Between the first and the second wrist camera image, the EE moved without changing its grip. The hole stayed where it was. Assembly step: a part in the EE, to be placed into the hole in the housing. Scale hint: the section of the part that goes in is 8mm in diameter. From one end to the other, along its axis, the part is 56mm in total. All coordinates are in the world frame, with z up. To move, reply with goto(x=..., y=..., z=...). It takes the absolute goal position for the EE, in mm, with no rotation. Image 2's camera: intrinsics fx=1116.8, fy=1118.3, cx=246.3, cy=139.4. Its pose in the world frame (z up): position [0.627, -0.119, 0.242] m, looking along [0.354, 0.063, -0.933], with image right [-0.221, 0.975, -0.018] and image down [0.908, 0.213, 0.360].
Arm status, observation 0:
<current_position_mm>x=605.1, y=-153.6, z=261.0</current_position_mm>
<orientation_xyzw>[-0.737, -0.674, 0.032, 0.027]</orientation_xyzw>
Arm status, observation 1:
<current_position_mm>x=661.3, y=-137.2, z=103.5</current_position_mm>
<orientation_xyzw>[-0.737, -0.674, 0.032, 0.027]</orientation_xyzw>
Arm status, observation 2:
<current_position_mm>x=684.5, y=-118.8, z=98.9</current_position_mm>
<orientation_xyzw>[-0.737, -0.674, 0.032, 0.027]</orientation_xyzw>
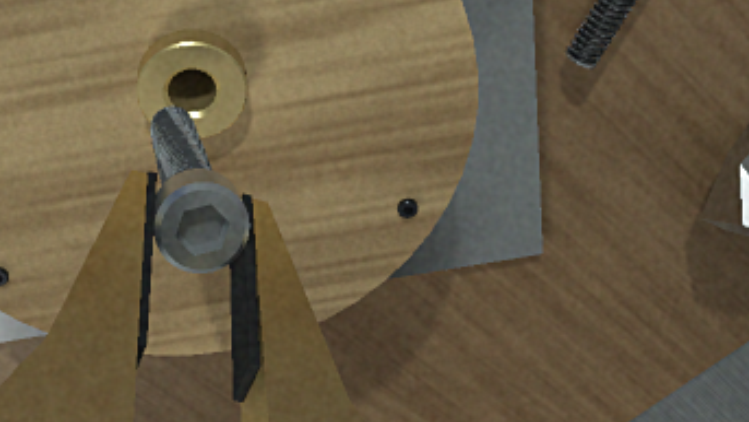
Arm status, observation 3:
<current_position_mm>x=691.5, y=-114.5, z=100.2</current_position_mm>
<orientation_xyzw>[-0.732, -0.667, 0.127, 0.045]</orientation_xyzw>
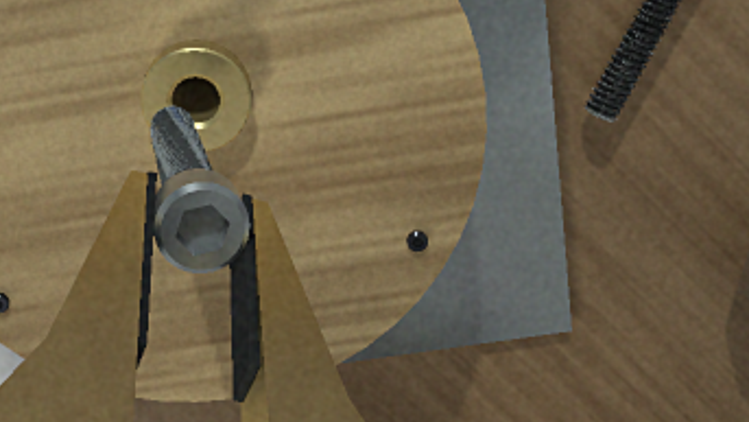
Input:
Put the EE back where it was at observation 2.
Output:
goto(x=684.5, y=-118.8, z=98.9)
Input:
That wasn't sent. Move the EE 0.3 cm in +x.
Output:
goto(x=694.5, y=-114.5, z=100.2)
